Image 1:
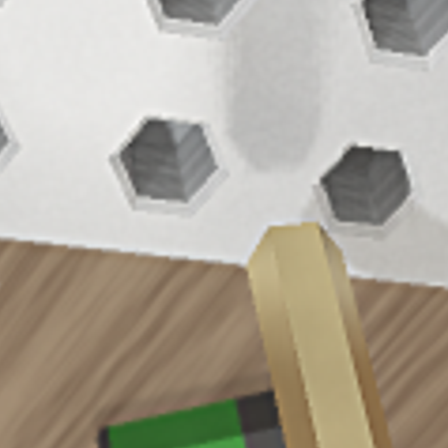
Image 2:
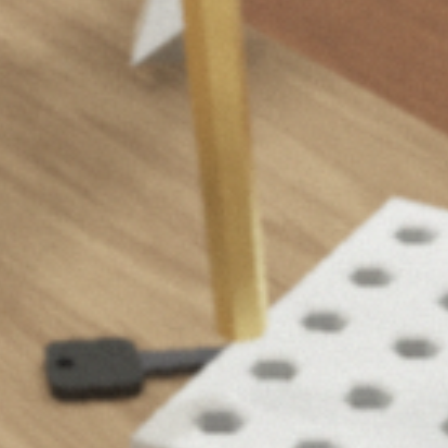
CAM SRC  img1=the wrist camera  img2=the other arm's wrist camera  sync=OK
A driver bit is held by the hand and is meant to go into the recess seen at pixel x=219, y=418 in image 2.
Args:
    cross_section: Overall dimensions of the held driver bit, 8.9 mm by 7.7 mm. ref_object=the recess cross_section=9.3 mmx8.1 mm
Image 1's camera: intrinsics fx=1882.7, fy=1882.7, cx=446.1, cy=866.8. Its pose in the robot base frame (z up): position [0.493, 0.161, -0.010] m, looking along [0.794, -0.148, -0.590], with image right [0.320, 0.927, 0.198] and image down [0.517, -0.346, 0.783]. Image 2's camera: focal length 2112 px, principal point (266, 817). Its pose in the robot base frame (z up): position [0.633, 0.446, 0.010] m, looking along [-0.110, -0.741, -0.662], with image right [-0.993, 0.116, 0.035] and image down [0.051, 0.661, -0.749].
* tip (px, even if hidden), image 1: (293, 253)
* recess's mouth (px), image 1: (368, 191)
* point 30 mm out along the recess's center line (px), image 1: (429, 390)
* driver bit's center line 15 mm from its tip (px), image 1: (321, 372)
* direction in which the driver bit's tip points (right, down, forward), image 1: [-0.20, -0.85, 0.49]
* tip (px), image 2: (243, 333)
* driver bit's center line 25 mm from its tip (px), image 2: (228, 185)
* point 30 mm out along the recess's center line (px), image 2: (223, 245)
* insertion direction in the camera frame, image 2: [-0.03, 0.75, 0.66]
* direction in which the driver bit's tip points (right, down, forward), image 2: [0.09, 0.76, 0.65]
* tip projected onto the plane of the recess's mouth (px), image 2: (241, 392)
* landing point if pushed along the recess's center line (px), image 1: (276, 186)
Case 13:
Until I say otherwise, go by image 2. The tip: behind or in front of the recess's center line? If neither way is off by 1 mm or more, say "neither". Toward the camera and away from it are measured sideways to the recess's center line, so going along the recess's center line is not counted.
behind
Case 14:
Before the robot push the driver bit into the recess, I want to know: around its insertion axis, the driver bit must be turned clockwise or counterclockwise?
Clockwise
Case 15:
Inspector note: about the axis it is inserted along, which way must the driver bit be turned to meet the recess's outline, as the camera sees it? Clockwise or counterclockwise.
clockwise
